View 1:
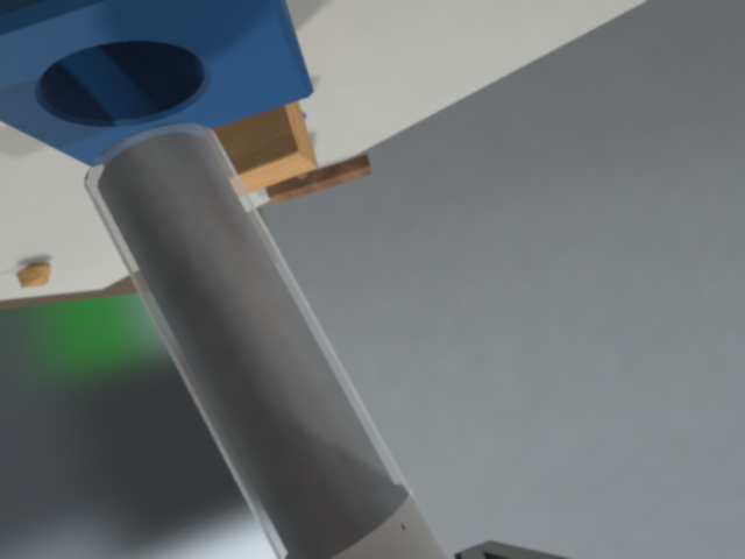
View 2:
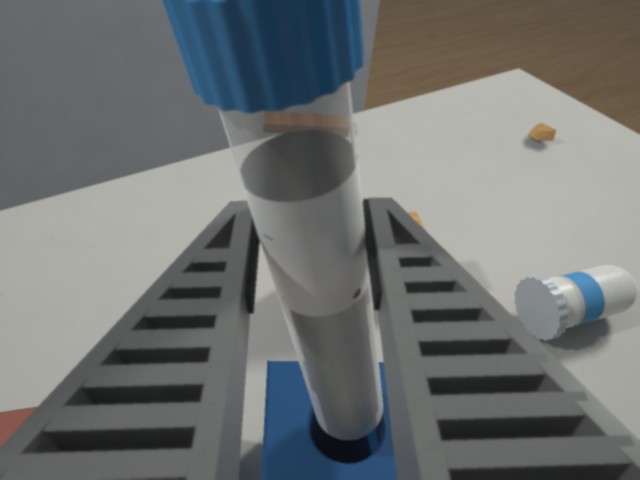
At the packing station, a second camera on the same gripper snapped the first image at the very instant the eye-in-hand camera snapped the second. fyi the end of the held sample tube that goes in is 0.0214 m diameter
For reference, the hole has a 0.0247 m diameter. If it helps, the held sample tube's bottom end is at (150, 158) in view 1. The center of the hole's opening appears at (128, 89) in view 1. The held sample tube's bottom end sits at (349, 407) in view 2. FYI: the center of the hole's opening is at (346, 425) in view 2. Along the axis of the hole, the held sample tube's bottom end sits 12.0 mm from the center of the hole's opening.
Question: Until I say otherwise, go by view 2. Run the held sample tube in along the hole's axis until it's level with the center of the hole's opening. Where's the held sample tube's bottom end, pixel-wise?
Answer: (345, 424)
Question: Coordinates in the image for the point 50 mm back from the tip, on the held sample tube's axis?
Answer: (329, 313)
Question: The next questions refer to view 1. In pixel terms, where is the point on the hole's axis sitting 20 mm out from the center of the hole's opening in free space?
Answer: (161, 207)
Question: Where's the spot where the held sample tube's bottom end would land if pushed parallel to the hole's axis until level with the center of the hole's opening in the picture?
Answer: (131, 88)
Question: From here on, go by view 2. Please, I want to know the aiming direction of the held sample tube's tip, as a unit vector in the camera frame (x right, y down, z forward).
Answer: [0.14, 0.70, 0.70]
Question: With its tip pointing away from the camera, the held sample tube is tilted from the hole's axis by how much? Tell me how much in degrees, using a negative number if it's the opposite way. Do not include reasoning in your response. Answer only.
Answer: 3
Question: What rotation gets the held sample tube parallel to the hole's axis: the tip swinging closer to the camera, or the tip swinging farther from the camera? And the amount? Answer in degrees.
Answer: Closer, 3°
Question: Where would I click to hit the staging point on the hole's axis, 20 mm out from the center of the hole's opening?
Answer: (353, 395)
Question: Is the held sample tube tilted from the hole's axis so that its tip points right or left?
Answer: Right
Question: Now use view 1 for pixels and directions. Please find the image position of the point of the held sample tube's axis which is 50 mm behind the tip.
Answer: (302, 442)
